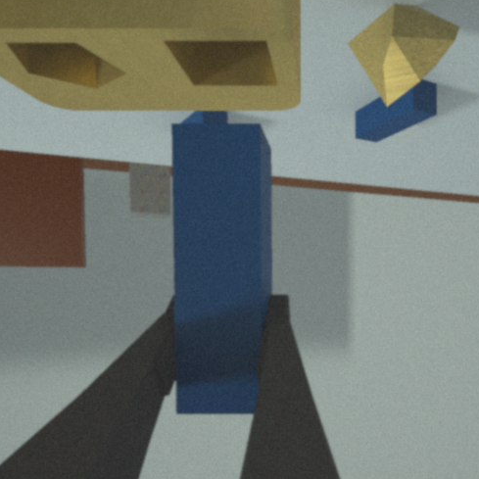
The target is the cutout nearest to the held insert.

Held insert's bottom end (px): (226, 137)
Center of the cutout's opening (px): (226, 65)
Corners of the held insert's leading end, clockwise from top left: (171, 123), (260, 123), (271, 149), (197, 149)
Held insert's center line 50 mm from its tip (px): (227, 290)
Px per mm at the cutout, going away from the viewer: 1.5
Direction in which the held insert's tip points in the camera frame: [0.00, -1.00, -0.05]
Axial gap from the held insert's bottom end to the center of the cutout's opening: 22.6 mm
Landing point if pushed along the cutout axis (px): (225, 66)
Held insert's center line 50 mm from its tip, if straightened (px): (227, 290)
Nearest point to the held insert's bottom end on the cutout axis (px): (227, 136)

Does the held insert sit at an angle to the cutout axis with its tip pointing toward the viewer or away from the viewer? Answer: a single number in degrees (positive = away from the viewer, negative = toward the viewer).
0

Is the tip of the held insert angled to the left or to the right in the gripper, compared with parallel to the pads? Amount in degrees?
0°

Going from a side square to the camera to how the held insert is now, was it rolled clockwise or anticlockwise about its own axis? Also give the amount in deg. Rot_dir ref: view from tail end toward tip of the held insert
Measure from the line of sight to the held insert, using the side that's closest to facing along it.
Anticlockwise, 13°
